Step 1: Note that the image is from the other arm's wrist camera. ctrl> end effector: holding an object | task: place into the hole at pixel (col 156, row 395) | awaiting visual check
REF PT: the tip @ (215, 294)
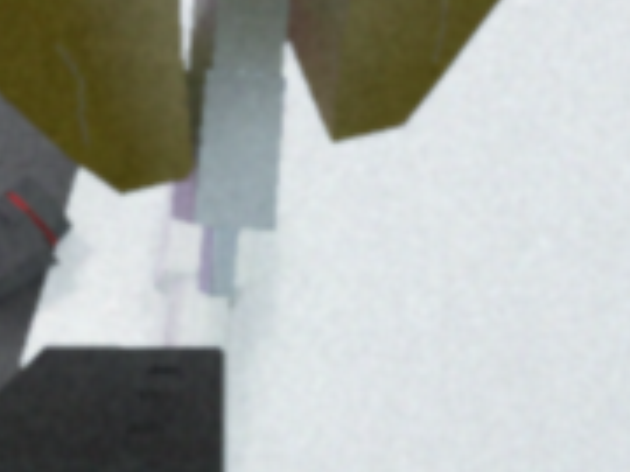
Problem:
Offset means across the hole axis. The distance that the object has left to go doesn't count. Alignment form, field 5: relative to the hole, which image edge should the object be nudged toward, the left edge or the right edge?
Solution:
Left edge
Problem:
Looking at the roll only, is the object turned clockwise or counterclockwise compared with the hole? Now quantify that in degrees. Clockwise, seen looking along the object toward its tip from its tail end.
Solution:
Hard to tell from this view: somewhere between 0° and 34° counterclockwise. A closer look or another angle would help.
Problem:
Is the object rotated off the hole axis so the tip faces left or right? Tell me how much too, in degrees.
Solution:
4° left
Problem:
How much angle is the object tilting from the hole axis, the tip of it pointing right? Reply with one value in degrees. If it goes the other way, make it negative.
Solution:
-4
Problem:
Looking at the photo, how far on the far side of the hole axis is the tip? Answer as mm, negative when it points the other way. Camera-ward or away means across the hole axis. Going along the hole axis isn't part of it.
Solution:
3.8
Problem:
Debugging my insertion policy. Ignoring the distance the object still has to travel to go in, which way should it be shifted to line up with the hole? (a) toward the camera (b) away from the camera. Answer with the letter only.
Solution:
a
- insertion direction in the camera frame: [-0.01, 0.99, -0.11]
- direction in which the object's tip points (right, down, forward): [-0.08, 0.99, -0.11]
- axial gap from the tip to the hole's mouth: 9.0 mm
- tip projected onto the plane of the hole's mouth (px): (215, 388)
